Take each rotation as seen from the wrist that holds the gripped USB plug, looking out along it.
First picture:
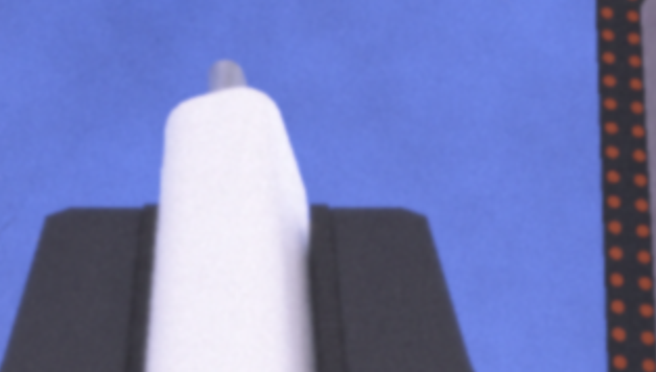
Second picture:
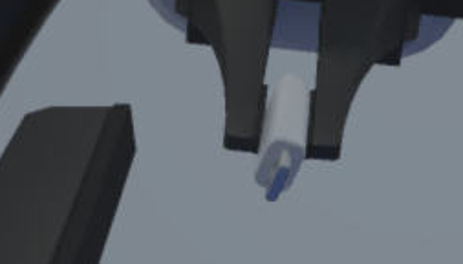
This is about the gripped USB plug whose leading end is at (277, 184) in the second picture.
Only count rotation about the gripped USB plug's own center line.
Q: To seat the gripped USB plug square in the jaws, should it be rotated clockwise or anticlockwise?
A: clockwise

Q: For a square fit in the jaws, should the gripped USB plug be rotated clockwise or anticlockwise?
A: clockwise

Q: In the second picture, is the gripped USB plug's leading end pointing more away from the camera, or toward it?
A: toward
